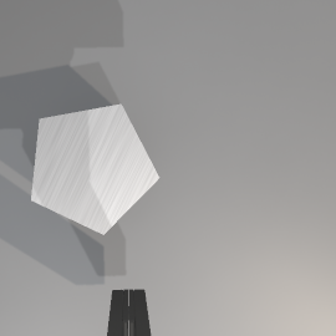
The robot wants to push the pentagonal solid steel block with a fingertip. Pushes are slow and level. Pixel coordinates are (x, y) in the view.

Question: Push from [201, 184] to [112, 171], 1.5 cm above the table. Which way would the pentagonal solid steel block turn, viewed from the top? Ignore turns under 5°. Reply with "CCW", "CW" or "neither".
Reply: neither
